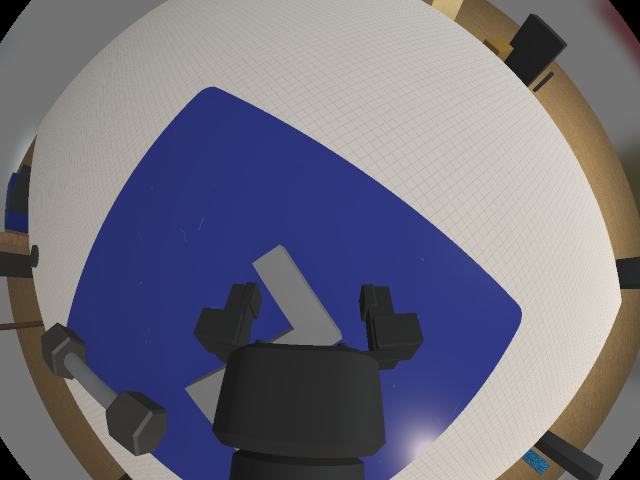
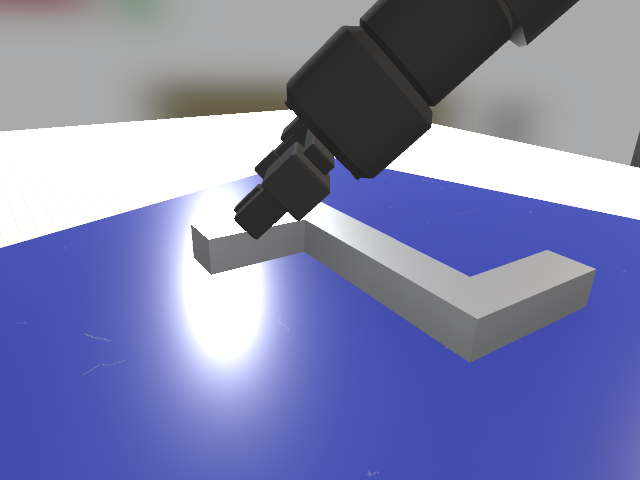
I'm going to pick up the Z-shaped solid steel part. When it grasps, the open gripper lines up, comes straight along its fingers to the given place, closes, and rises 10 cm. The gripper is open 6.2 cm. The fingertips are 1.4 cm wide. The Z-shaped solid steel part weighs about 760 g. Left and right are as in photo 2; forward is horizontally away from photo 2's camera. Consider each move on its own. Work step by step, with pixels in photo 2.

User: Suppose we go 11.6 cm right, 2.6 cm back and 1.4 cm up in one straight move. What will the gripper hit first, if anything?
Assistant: Path of the gripper's tip: (257, 197) to (498, 192)
Height above the table: 2.6 cm to 4.0 cm
Nothing is in the way.
Answer: Nothing

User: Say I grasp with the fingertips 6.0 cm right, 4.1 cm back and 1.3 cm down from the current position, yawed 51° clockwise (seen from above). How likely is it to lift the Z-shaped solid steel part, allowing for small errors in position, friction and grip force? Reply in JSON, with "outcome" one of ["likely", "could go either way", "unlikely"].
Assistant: Open fingertips: (325, 274) and (422, 240)
Their height above the table: 1.3 cm
Way in: clear.
The fingers overlap it by 1.5 cm from their tips.
Width at the pads: 2.4 cm
Once gripped, the pads press on it about 5° from head-on.
Weight: about 760 g
Center of mass: (376, 262)
The pads can hold that.
Answer: {"outcome": "likely"}

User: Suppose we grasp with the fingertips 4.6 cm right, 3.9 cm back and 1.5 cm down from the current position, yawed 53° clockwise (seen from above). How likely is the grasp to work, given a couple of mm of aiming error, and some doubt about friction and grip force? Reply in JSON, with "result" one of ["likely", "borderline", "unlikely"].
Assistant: Open fingertips: (292, 273) and (395, 241)
Their height above the table: 1.1 cm
Way in: clear.
The fingers overlap it by 1.7 cm from their tips.
Width at the pads: 2.3 cm
Once gripped, the pads press on it head-on.
Weight: about 760 g
Center of mass: (376, 262)
The pads can hold that.
Answer: {"result": "likely"}

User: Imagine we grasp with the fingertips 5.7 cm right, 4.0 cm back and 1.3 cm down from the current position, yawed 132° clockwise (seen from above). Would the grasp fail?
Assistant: Open fingertips: (321, 235) and (430, 275)
Their height above the table: 1.3 cm
Way in: a finger hits the Z-shaped solid steel part at (423, 282).
Answer: Yes.

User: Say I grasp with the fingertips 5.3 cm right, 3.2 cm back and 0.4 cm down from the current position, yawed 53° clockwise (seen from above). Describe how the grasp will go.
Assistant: Open fingertips: (308, 243) and (408, 216)
Their height above the table: 2.2 cm
Way in: clear.
The fingers overlap it by 0.1 cm from their tips.
Width at the pads: 2.2 cm
Once gripped, the pads press on it about 5° from head-on.
Weight: about 760 g
Center of mass: (376, 262)
The pads can hold that.
Answer: It's held firmly, and lifts cleanly.

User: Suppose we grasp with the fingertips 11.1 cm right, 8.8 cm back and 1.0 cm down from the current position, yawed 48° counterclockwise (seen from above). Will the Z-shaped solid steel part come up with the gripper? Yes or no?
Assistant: Open fingertips: (454, 276) and (622, 337)
Their height above the table: 1.6 cm
Way in: a finger hits the Z-shaped solid steel part at (429, 257).
Answer: No
